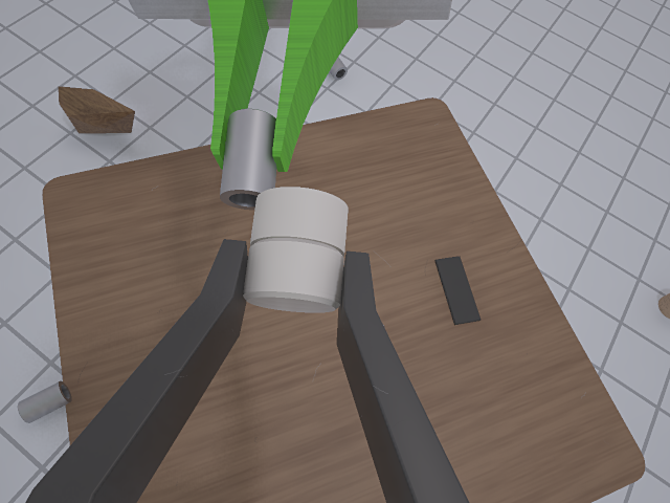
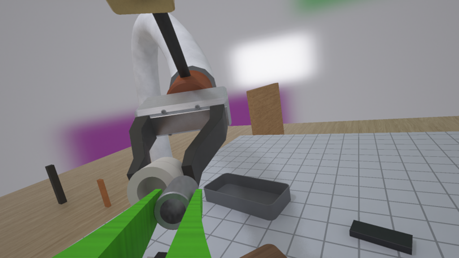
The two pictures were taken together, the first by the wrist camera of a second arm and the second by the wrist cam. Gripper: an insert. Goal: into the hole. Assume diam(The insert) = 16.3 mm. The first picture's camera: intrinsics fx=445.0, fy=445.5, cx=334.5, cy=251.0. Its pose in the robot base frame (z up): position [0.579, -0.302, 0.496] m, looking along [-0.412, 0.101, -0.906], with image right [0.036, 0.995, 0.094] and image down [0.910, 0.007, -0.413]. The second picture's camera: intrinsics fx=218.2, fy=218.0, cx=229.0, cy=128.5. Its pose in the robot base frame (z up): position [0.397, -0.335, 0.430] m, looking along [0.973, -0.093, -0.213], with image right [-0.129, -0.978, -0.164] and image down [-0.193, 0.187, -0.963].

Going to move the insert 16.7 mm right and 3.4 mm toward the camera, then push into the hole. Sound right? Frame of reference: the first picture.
Not yet. Swing the insert's tail end 3 deg right, pivoting on its tip. Then make that move, and slide it straight in.

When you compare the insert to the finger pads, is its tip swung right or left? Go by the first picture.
Right

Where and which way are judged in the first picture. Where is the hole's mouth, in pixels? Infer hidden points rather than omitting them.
(302, 206)

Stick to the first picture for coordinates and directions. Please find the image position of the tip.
(247, 200)

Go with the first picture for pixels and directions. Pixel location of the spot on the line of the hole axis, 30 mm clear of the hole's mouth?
(312, 118)

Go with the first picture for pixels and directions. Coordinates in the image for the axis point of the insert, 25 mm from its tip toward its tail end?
(254, 127)

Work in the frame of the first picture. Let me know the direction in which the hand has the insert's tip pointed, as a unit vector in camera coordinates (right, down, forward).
[-0.04, 0.96, -0.27]

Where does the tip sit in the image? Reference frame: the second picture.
(183, 190)

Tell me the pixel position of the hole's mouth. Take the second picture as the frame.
(152, 192)

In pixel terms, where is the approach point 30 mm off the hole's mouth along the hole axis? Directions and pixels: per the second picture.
(126, 217)

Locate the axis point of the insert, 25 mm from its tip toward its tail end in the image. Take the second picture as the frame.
(173, 209)

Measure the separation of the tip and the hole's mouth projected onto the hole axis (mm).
0.5 mm

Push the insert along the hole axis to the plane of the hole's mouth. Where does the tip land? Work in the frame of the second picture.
(183, 190)

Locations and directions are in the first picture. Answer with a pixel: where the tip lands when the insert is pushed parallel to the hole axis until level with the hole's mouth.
(246, 202)

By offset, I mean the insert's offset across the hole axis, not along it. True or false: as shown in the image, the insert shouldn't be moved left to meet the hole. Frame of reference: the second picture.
False

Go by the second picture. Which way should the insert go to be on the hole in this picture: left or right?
left

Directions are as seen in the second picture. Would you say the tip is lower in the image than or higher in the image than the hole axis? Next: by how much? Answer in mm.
Higher, 1.1 mm

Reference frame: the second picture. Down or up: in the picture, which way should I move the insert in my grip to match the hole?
down

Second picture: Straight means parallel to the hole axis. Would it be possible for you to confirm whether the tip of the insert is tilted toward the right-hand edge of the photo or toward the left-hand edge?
It is tilted toward the left-hand edge.
